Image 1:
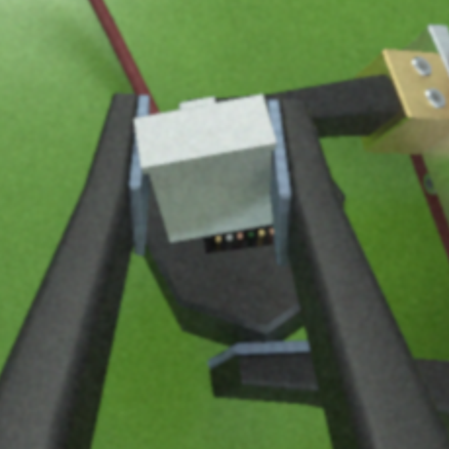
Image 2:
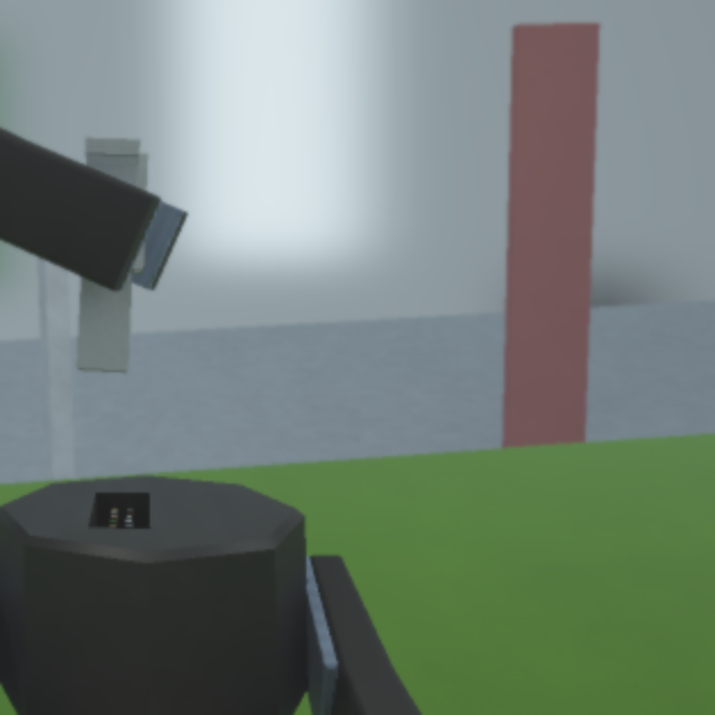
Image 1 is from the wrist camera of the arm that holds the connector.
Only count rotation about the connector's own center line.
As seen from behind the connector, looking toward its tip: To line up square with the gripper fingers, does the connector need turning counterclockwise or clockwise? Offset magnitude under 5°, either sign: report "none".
Clockwise

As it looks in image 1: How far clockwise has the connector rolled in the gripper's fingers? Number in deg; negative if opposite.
-12

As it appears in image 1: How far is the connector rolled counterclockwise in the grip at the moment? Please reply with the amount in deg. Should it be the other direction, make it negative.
12

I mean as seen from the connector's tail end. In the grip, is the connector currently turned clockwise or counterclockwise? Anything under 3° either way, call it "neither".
Counterclockwise
